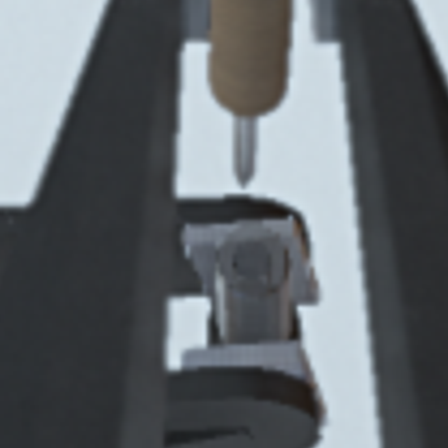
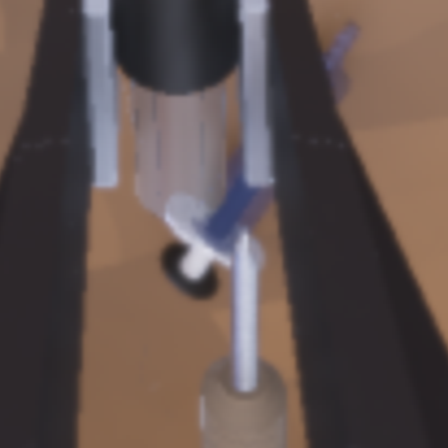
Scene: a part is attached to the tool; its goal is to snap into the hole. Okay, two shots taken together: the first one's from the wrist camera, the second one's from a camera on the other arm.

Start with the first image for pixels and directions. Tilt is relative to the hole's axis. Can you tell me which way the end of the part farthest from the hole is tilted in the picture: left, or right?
Right

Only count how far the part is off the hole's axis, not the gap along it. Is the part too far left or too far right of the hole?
left

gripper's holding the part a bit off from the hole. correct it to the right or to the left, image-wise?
to the right

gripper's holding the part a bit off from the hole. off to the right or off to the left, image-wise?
to the left

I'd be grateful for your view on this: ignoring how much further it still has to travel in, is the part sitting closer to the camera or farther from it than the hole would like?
farther

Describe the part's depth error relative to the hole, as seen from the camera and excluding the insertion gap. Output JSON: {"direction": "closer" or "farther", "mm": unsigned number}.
{"direction": "farther", "mm": 6}
